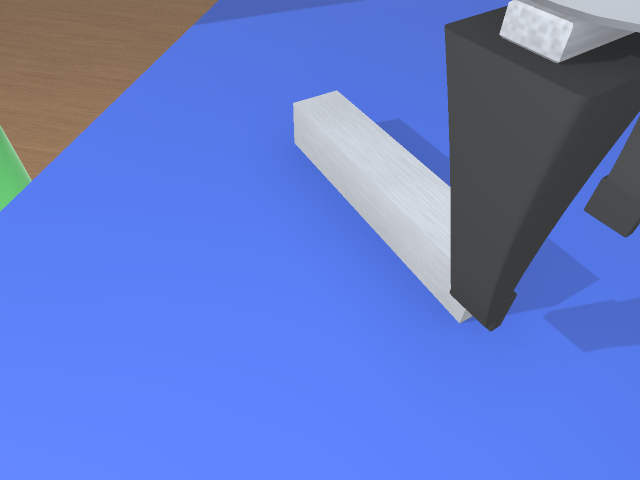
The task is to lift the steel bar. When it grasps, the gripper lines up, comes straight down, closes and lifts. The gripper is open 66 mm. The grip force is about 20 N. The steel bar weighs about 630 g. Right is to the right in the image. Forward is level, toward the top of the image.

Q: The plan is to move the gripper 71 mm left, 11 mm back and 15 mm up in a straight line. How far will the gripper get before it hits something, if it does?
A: All the way
